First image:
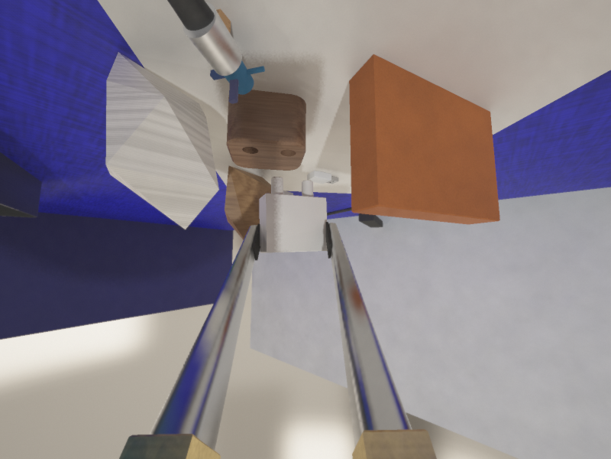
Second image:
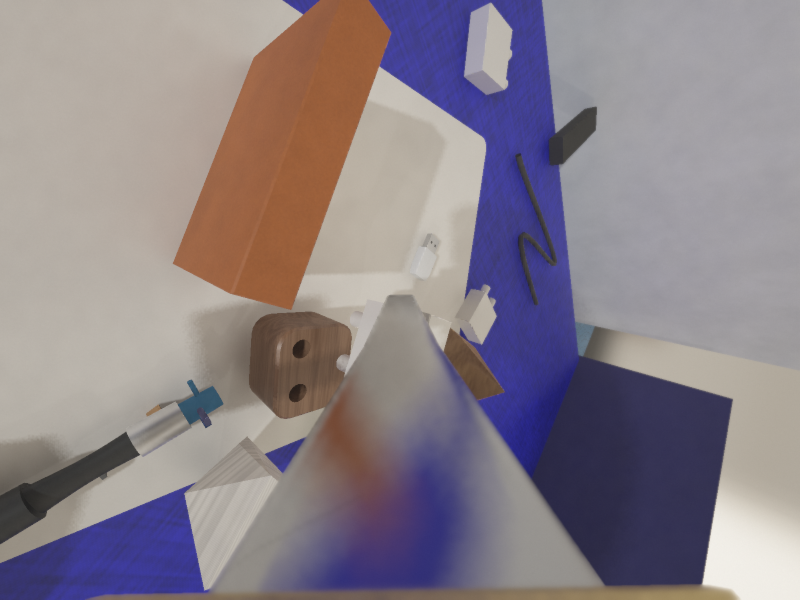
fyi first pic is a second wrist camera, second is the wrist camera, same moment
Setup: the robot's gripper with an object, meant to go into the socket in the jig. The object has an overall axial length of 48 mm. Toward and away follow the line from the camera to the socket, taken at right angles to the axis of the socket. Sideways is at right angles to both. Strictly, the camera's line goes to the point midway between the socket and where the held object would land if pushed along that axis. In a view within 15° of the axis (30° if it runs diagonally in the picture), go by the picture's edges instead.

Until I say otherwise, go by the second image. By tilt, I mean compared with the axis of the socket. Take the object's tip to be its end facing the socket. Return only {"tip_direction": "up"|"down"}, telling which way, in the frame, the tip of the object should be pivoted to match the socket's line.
{"tip_direction": "up"}

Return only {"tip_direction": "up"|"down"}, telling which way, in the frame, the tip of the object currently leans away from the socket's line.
{"tip_direction": "down"}

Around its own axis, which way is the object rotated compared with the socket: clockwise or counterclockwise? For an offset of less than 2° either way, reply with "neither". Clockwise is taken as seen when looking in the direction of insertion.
Clockwise

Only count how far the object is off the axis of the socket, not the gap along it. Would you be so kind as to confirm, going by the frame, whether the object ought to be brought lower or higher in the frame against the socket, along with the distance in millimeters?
Lower, 23.5 mm

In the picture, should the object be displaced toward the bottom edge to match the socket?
Yes

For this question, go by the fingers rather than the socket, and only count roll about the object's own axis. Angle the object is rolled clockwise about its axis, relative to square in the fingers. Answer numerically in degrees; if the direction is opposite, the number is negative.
26.1

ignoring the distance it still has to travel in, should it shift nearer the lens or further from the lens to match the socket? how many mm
nearer the lens, 7.6 mm

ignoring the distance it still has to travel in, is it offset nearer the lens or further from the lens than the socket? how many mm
further from the lens, 7.6 mm

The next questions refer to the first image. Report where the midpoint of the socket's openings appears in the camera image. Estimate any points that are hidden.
(269, 151)

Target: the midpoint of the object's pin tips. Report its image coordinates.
(292, 179)

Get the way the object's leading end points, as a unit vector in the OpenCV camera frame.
[-0.03, -1.00, 0.08]

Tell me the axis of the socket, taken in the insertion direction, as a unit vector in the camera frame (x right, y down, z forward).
[0.00, -0.99, 0.11]

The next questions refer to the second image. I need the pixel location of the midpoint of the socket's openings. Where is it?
(299, 371)

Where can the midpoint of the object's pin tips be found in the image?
(348, 340)

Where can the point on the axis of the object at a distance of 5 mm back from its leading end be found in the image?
(355, 342)

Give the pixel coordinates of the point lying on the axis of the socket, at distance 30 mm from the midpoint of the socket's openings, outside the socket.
(337, 397)

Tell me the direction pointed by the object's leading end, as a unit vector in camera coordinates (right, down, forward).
[-0.74, -0.16, 0.66]

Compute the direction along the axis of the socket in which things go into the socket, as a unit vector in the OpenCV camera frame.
[-0.72, -0.19, 0.67]

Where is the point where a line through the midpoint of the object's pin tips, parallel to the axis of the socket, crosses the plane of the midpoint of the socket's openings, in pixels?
(337, 334)

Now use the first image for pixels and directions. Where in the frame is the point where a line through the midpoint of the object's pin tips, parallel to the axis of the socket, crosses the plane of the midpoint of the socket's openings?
(292, 165)

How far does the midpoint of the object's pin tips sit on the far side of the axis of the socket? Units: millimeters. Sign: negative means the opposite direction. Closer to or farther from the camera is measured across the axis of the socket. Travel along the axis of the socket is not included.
20.0
